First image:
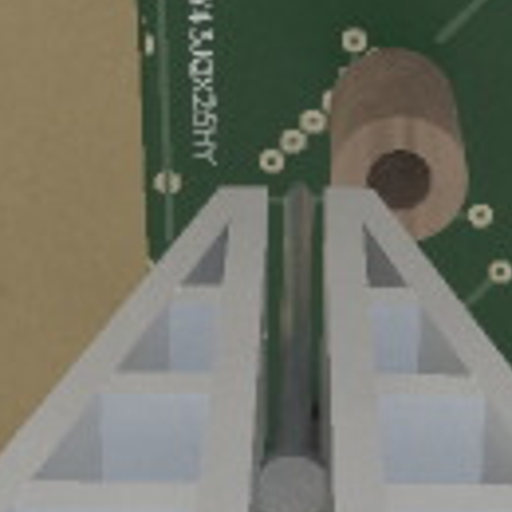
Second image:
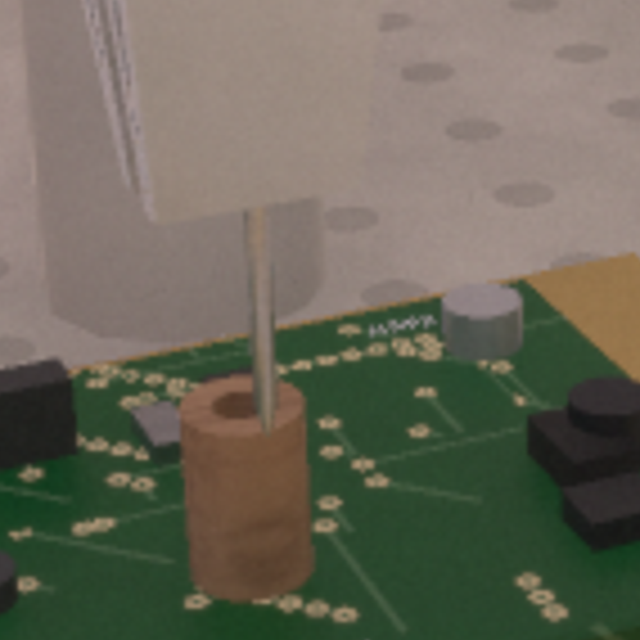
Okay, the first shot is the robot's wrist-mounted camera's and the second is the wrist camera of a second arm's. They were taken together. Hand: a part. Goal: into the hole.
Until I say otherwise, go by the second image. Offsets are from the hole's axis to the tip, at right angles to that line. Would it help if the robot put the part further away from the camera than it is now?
Yes

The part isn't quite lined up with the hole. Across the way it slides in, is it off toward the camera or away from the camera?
toward

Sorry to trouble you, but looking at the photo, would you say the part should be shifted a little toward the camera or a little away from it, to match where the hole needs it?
away

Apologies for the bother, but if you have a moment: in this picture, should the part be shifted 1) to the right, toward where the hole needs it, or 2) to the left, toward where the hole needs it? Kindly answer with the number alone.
2

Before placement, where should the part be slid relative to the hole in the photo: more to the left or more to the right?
It should be slid more to the left.

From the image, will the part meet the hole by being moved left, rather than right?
Yes
